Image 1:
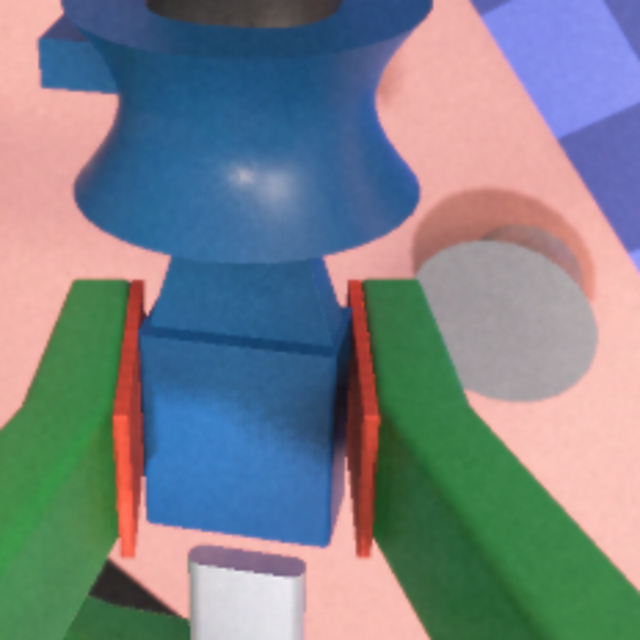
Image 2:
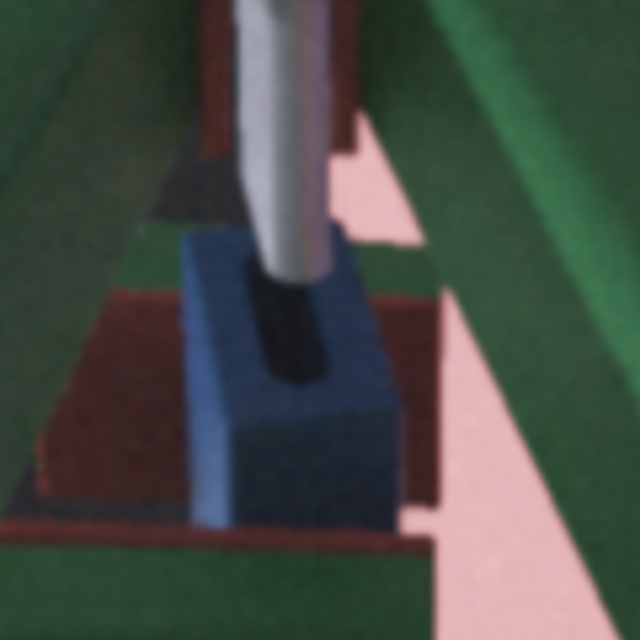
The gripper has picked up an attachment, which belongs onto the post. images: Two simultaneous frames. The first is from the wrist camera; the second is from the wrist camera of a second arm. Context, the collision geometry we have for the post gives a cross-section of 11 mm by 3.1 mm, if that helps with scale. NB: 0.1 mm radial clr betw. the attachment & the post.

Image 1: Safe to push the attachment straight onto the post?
Yes. It's lined up and straight, so push it straight on.
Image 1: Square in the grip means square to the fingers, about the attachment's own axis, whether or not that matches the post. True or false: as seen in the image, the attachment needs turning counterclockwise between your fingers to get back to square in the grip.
True
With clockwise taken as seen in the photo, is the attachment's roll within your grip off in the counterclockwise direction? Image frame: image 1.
No
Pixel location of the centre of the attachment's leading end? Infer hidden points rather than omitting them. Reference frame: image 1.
(246, 509)
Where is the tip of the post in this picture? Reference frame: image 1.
(247, 560)
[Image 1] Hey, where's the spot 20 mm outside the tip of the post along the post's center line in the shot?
(247, 371)
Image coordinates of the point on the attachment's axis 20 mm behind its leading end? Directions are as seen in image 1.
(246, 311)
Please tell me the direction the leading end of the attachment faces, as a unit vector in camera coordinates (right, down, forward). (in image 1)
[0.00, 0.84, 0.54]
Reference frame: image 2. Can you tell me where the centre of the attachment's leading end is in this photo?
(287, 315)
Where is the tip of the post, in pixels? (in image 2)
(286, 215)
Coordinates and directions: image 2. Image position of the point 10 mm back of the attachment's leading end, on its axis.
(290, 478)
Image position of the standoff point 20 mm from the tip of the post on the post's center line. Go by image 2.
(291, 544)
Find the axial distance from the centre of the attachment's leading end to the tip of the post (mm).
5.8 mm
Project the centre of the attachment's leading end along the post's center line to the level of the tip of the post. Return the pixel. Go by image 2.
(285, 216)
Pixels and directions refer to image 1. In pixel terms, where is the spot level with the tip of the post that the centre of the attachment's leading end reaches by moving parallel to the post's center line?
(246, 560)
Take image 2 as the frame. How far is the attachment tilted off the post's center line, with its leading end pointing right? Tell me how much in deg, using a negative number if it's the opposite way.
0
